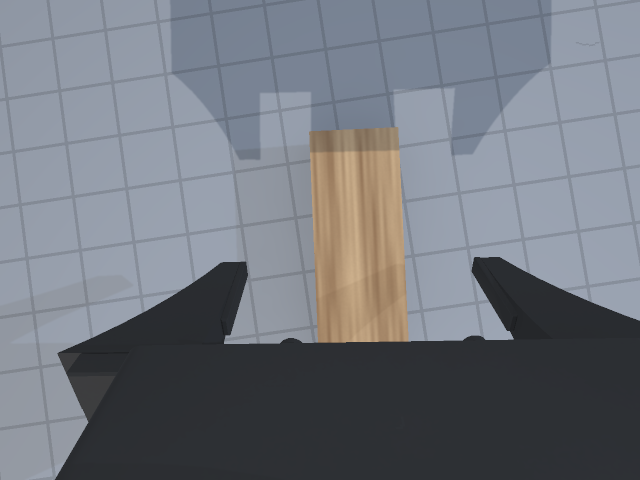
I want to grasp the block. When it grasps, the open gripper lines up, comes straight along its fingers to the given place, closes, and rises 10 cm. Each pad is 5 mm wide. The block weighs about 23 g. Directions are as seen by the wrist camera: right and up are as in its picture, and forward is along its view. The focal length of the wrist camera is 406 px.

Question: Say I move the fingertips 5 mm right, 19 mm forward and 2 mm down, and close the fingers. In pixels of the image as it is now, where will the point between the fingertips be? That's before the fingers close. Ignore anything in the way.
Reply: [366, 269]

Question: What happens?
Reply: It's held firmly, and lifts cleanly.
